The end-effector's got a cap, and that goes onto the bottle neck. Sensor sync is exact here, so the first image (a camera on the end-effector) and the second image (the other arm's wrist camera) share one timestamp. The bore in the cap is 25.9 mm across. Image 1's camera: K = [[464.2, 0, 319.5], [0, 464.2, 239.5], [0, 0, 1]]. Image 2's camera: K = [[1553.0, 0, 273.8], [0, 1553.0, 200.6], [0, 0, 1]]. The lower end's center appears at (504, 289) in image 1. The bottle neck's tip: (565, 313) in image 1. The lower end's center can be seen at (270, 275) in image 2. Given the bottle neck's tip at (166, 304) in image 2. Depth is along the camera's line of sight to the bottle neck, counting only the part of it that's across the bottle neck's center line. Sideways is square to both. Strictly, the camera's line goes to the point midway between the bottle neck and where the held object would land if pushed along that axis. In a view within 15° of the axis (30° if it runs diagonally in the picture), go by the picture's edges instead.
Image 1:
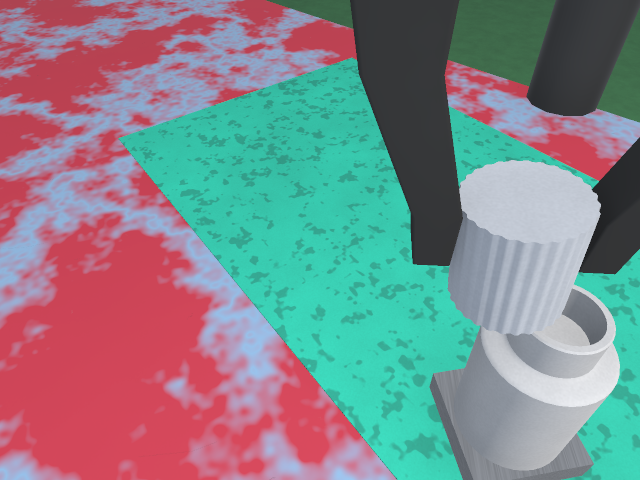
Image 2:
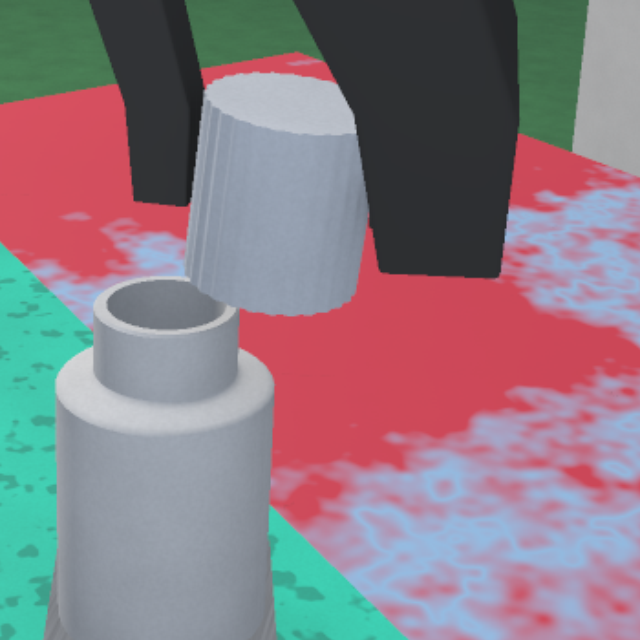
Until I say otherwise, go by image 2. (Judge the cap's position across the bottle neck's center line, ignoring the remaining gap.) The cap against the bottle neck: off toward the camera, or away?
toward the camera
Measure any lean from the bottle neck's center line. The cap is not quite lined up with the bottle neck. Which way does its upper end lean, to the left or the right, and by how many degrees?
To the right, 5°
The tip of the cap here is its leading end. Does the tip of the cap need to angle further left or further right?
Further right
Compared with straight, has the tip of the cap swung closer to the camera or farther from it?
farther
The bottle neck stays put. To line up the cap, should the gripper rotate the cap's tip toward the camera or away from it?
Rotate the tip 2° toward the camera.
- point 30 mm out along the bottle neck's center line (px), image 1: (610, 234)
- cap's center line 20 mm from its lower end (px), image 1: (517, 234)
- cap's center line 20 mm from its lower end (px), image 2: (285, 166)
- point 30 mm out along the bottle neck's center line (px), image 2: (169, 140)
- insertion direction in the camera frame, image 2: [-0.04, 0.93, 0.36]
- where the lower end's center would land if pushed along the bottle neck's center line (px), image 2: (268, 318)
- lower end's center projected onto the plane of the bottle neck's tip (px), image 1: (497, 307)
